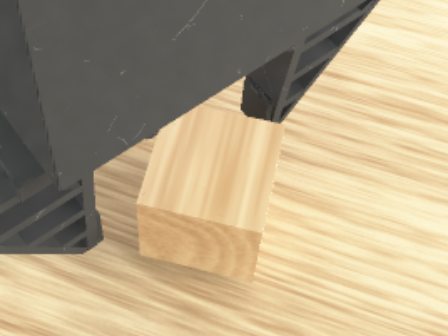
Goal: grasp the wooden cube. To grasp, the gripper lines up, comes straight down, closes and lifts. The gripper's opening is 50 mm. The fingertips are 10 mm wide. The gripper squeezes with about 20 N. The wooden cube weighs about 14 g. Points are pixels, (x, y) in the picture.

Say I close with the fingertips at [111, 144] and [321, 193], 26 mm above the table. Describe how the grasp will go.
It's held firmly, and lifts cleanly.
